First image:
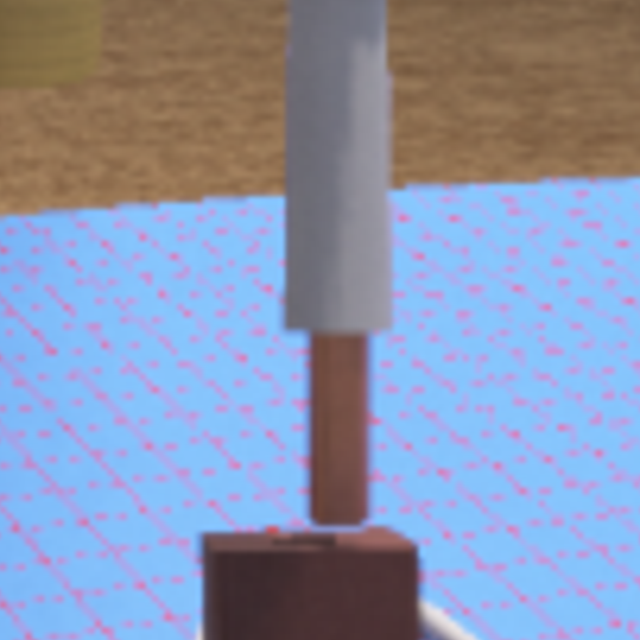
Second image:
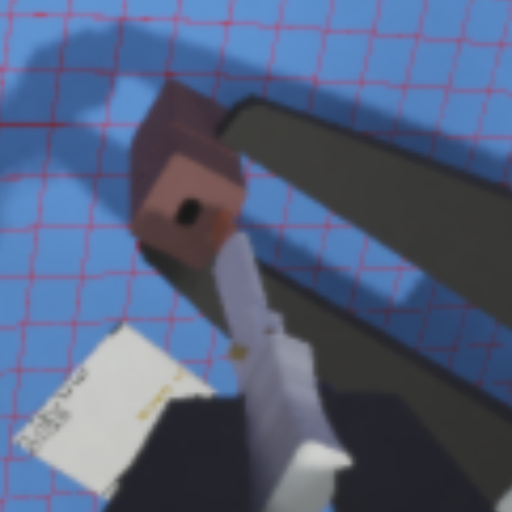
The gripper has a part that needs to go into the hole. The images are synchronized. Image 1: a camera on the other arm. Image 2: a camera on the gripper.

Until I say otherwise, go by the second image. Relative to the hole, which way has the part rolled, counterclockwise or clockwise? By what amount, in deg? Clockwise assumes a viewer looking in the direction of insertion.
Hard to tell from this view: somewhere between 10 degrees clockwise and 25 degrees counterclockwise. A closer look or another angle would help.

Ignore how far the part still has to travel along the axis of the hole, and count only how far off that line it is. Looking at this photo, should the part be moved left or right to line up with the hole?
It should be moved left.

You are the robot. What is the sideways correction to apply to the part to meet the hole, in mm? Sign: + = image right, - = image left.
-4 mm

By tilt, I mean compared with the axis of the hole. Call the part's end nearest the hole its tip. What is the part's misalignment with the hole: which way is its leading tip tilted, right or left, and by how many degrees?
Left, 2 degrees

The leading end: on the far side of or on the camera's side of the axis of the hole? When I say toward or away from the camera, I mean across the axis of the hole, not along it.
Far side

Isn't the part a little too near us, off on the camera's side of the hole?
No

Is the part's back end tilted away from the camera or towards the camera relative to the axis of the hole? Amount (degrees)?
1 degree away

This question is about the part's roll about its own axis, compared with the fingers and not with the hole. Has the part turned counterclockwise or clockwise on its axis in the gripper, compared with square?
Clockwise

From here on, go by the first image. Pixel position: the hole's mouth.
x=306, y=539

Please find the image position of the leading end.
x=338, y=522

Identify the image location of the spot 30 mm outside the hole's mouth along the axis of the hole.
x=297, y=89

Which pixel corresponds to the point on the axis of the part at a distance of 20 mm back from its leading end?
x=338, y=213

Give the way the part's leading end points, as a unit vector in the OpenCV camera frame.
[0.01, 0.95, 0.30]

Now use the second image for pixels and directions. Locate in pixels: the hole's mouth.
x=188, y=212

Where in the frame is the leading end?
x=221, y=221

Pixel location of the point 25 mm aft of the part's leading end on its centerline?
x=242, y=296

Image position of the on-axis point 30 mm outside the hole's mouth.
x=196, y=299

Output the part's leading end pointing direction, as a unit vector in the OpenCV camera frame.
[-0.12, -0.52, 0.85]

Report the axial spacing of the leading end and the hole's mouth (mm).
2

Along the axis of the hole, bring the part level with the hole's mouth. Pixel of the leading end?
x=221, y=217

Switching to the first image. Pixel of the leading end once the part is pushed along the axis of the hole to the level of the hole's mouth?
x=339, y=545
